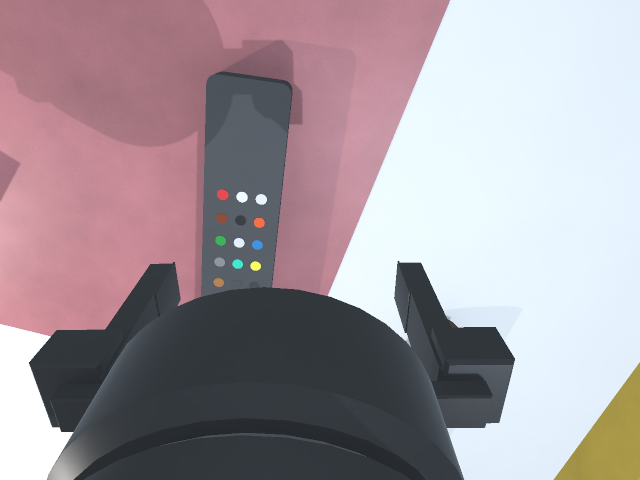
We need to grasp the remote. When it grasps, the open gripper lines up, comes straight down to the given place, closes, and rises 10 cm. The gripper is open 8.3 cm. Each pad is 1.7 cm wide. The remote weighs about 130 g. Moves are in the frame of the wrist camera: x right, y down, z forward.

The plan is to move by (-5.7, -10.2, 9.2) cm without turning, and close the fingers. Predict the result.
A finger hits the remote on the way in.

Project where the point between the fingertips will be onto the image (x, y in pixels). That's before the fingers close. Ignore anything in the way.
(203, 94)

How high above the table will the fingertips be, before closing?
0.6 cm
